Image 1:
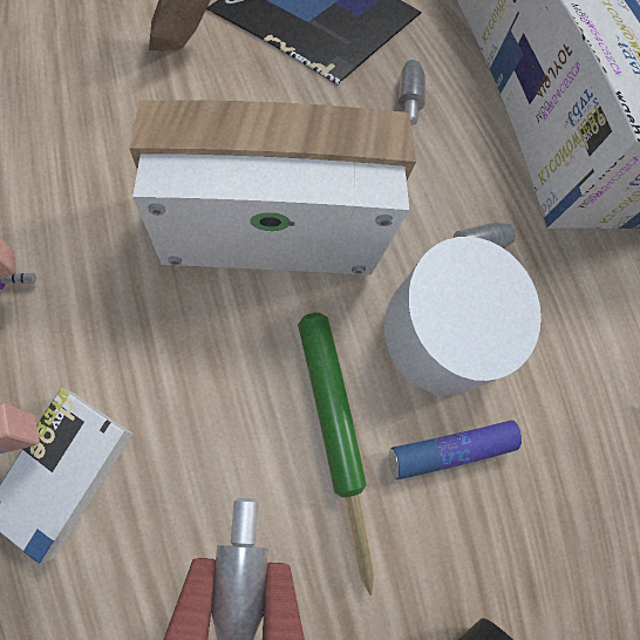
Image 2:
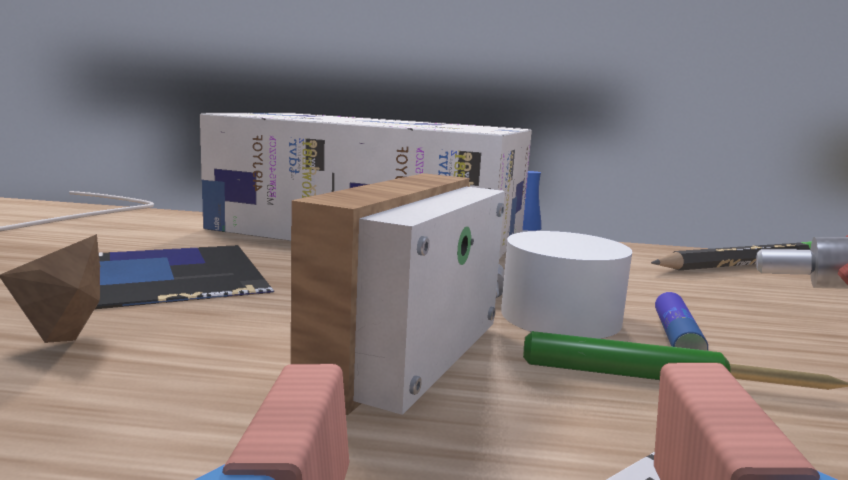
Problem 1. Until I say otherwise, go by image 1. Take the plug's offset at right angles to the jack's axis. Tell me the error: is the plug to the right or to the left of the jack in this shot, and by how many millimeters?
To the left, 2 millimeters

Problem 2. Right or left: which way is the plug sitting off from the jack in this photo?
left

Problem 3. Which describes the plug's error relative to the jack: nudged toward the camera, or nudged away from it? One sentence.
It's nudged toward the camera.

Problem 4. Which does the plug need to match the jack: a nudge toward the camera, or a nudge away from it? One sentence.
It needs a nudge away from the camera.

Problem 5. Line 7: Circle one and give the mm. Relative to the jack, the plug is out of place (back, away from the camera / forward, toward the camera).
Forward, toward the camera, 7 mm

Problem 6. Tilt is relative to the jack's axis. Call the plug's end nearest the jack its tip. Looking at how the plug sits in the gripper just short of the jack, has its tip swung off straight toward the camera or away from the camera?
Its tip has swung 8° away from the camera.

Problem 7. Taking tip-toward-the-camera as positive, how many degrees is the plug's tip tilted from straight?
-8 degrees

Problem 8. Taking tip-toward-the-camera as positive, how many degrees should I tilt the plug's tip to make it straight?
8 degrees
